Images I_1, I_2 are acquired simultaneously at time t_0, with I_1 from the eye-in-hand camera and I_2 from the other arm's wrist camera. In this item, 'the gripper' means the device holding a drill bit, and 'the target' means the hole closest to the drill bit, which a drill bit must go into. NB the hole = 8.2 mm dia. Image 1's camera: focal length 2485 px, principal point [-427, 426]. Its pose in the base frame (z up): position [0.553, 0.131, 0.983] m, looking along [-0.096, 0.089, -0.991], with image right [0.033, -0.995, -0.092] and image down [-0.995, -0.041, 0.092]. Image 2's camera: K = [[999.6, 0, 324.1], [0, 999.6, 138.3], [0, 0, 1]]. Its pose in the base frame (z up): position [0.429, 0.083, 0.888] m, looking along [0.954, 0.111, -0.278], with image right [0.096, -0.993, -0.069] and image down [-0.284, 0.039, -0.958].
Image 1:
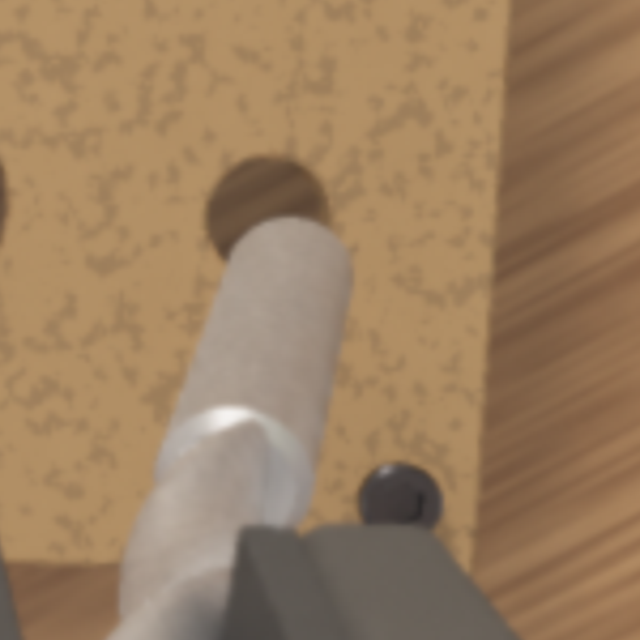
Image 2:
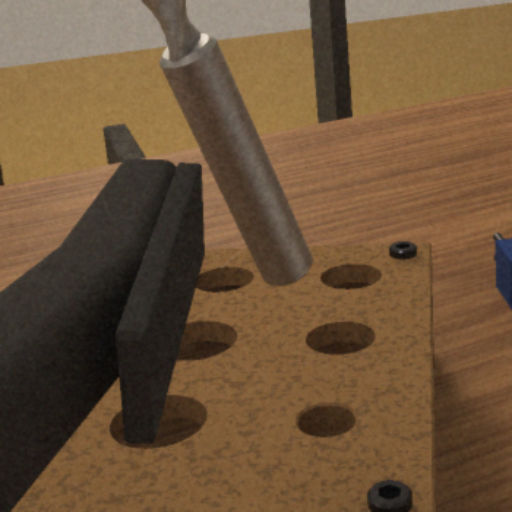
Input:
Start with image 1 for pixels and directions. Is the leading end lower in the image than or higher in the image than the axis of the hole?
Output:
lower
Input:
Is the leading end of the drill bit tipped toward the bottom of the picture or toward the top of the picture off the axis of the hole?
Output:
up
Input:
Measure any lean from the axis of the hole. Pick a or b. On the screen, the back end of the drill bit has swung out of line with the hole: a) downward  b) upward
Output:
a
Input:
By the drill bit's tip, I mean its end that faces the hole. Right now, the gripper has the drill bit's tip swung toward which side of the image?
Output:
Right
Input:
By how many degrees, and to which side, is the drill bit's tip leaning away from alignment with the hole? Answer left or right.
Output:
14 degrees, right
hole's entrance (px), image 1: [269, 218]
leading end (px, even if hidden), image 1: [290, 274]
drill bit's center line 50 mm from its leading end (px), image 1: [193, 623]
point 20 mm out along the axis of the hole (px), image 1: [332, 221]
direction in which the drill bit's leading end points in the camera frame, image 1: [0.33, -0.34, 0.88]
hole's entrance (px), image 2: [326, 419]
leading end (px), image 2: [289, 271]
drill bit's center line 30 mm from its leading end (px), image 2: [201, 80]
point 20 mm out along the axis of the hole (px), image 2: [316, 289]
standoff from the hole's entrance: 24.2 mm
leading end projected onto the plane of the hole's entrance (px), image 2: [302, 431]
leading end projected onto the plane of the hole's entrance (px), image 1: [221, 262]
